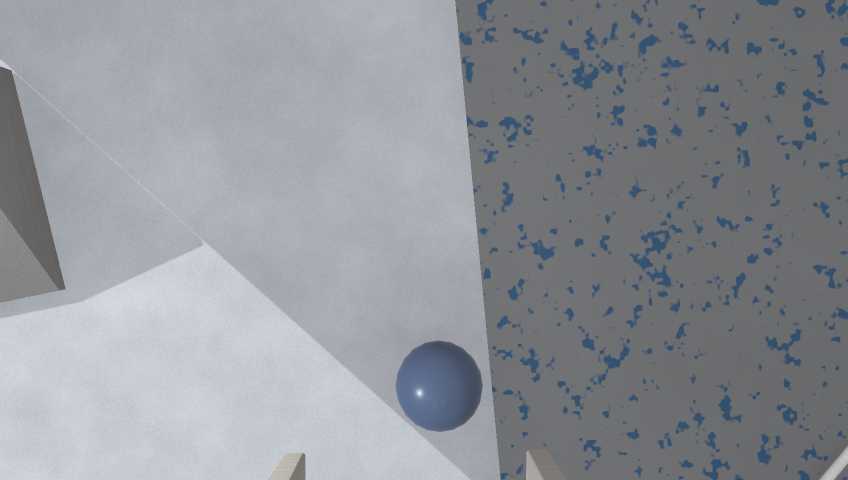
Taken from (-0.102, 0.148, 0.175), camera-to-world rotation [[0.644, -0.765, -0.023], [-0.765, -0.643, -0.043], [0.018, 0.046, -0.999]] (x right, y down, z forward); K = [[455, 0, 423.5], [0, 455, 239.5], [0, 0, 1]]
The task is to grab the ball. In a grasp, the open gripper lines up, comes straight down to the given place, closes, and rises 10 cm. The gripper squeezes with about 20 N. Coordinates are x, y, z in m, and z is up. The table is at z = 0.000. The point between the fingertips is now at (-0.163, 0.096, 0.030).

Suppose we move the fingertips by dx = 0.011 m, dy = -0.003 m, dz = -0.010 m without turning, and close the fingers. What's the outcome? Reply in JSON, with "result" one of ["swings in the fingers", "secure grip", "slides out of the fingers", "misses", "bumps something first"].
{"result": "slides out of the fingers"}

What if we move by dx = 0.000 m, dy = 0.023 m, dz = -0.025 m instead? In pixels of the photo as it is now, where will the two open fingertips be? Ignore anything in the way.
(274, 393) and (464, 391)

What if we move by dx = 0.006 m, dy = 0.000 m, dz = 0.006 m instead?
(313, 463) and (543, 461)

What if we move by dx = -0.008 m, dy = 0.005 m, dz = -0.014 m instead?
(289, 454) and (491, 452)
